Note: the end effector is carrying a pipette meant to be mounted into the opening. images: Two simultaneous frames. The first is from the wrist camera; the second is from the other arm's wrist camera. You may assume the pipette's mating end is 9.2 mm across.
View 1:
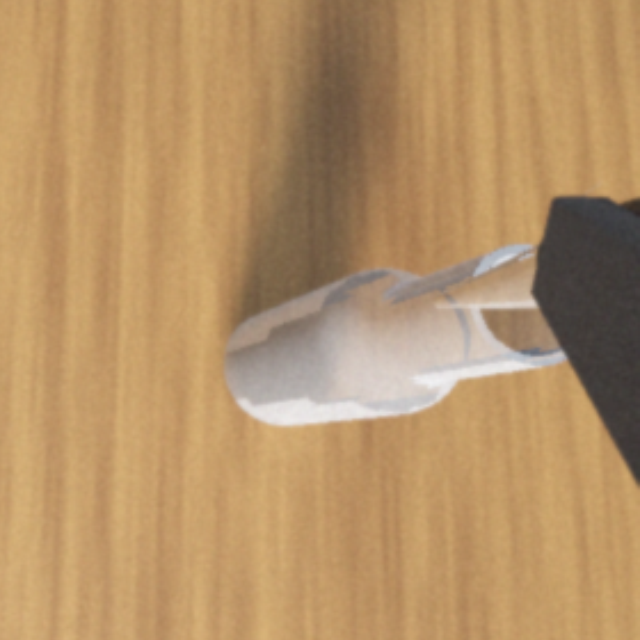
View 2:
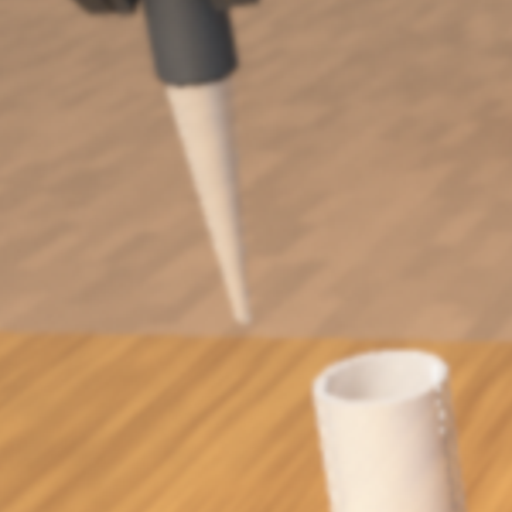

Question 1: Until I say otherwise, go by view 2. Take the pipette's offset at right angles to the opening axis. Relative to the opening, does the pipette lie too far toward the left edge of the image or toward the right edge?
It lies too far toward the left edge.
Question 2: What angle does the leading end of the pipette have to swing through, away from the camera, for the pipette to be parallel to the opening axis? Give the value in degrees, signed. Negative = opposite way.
-1
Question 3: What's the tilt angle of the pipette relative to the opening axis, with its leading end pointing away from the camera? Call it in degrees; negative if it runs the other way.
1
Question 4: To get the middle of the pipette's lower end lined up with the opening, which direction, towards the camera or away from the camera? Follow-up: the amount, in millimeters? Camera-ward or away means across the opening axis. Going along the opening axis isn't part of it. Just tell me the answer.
6 mm towards
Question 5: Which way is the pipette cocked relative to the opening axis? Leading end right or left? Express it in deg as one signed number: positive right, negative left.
1
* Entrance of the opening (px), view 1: (530, 304)
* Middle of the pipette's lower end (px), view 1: (439, 301)
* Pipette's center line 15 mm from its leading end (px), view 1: (489, 289)
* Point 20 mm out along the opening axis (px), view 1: (606, 285)
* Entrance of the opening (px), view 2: (380, 377)
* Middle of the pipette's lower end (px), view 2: (244, 320)
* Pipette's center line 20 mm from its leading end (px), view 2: (220, 190)
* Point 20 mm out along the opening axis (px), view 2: (361, 247)
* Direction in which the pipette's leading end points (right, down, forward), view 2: [0.12, 0.92, 0.37]
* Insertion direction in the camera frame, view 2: [0.11, 0.93, 0.34]
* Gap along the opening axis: 10 mm
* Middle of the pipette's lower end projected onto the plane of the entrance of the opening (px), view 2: (254, 381)
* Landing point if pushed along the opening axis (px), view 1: (411, 310)
